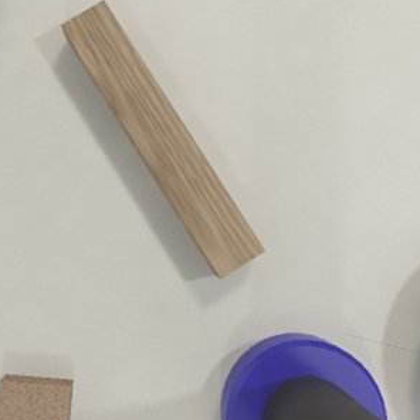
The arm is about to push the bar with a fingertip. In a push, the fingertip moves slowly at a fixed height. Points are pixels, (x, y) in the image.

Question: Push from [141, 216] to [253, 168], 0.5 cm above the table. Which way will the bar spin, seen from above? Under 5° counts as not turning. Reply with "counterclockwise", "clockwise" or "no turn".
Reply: counterclockwise
